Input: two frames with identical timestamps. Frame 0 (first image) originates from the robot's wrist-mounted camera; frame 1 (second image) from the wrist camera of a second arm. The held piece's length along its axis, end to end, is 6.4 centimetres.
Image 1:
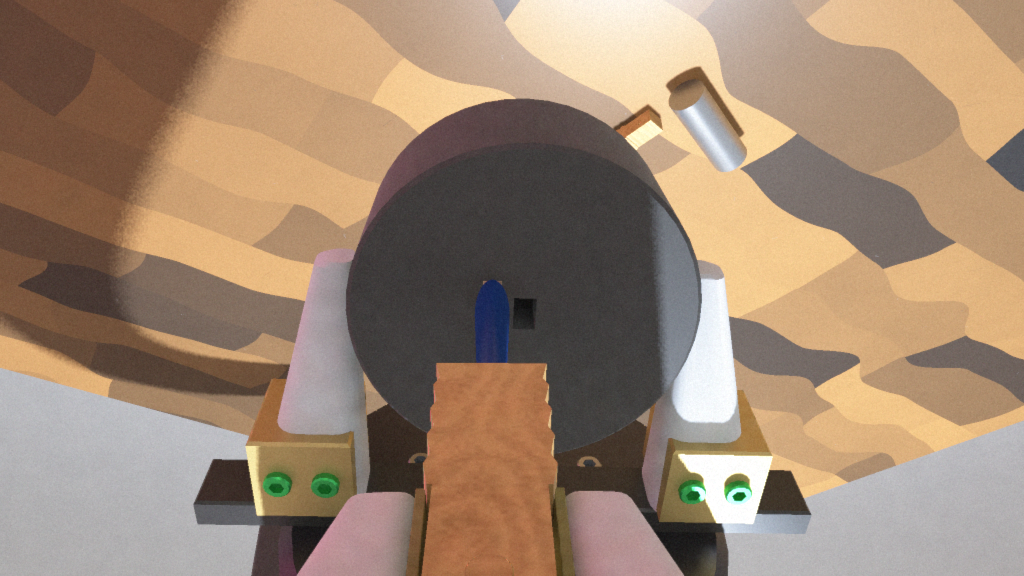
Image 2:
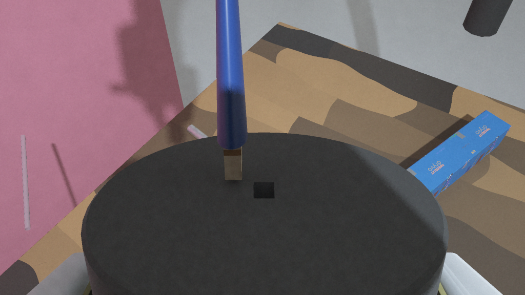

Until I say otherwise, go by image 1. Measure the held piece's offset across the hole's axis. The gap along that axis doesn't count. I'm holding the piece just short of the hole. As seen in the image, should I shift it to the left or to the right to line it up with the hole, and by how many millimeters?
To the right, 4.3 mm

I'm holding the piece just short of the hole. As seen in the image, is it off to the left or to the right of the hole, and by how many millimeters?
To the left, 4.3 mm

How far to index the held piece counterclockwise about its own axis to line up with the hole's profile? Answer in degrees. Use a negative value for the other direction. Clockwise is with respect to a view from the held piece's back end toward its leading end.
-2

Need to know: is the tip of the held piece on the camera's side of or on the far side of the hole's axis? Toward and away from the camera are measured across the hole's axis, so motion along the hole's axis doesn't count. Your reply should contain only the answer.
camera's side

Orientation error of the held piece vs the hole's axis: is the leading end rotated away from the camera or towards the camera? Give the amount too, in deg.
away, 1°
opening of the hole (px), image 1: x=524, y=314
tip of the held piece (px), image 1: x=492, y=294
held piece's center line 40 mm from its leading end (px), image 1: x=490, y=487
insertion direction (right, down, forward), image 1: [-0.03, -0.45, 0.89]
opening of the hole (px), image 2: x=264, y=189
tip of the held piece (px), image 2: x=234, y=174
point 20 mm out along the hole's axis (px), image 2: x=264, y=53
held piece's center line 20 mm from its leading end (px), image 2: x=228, y=41
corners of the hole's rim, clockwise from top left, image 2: x=253, y=182, x=274, y=182, x=275, y=198, x=253, y=198
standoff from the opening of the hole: 0.9 mm
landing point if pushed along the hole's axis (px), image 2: x=234, y=179
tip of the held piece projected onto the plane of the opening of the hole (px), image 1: x=492, y=291
